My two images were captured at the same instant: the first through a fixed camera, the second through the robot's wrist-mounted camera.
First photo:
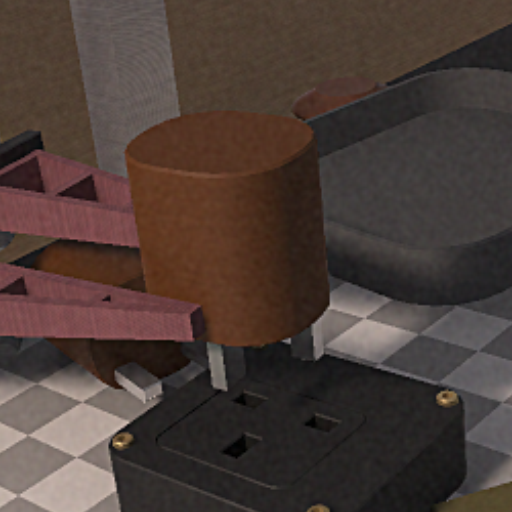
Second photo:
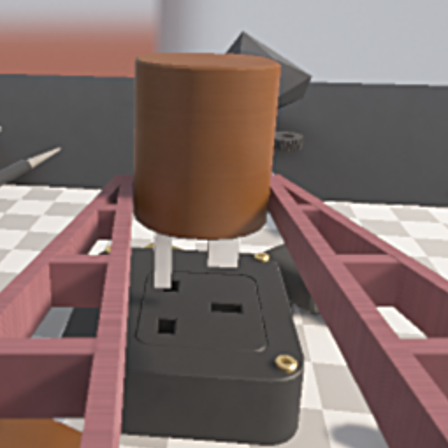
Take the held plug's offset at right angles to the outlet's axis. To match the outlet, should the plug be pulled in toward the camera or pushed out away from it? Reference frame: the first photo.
Pulled in

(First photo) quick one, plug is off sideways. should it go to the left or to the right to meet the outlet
to the right

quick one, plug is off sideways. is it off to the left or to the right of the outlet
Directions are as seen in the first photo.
to the left

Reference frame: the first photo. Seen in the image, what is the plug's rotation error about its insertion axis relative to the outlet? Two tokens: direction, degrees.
anticlockwise 6

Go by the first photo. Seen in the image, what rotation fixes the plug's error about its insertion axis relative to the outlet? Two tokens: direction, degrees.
clockwise 6
